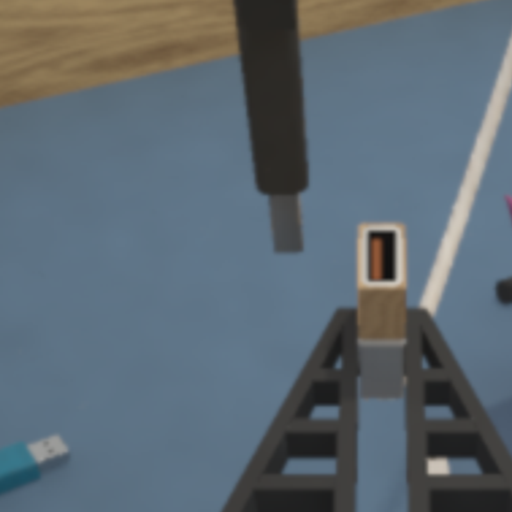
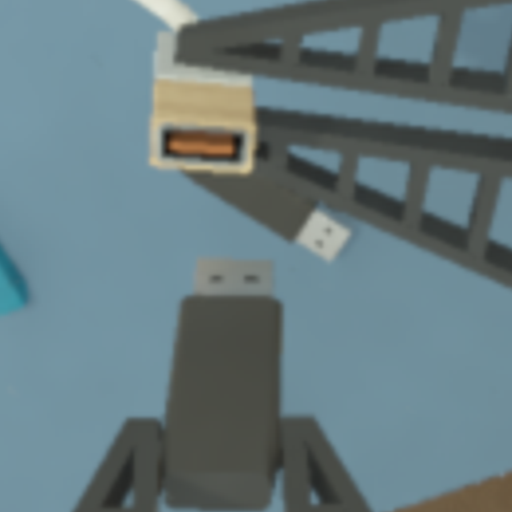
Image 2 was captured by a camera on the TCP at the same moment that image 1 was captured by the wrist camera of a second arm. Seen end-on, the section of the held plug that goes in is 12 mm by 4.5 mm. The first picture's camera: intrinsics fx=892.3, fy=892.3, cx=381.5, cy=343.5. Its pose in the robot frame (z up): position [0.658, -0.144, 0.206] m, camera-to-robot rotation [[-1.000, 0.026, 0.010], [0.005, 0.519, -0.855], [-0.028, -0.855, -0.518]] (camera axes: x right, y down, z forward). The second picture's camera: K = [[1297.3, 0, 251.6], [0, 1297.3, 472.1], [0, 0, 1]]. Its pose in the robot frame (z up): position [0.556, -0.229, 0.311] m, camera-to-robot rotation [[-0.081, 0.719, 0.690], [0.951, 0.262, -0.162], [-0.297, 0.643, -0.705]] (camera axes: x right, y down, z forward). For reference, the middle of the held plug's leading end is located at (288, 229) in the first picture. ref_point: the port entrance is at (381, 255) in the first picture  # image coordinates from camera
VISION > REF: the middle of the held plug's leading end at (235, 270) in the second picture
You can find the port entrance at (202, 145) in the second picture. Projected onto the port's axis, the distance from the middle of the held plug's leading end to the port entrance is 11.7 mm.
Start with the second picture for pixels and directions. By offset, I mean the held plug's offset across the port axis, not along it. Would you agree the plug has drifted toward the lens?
No

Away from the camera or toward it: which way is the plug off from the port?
away

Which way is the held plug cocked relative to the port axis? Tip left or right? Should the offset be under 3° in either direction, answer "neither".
Right

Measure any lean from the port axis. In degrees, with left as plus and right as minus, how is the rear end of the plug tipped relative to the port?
+4°

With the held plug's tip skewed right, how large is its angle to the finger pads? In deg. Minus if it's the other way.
4

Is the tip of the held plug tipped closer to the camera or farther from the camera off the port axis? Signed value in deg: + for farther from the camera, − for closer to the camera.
1

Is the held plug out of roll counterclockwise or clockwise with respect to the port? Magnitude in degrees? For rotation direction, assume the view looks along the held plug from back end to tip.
5° counterclockwise

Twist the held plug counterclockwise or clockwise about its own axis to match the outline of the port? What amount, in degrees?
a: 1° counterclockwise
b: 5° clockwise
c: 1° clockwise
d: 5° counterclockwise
b

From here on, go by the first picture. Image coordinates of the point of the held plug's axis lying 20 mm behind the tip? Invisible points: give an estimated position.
(277, 118)

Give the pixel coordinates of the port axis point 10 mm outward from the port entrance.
(381, 211)

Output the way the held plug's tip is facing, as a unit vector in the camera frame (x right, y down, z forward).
[0.00, 0.69, 0.72]

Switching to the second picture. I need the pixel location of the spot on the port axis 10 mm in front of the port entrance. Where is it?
(202, 178)

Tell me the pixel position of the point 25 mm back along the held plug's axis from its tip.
(227, 368)

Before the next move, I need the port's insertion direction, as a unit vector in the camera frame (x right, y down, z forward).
[-0.03, -0.68, 0.74]

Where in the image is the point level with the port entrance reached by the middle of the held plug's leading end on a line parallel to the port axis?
(234, 230)

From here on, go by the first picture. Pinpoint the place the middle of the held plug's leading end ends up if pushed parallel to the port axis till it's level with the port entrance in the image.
(293, 281)
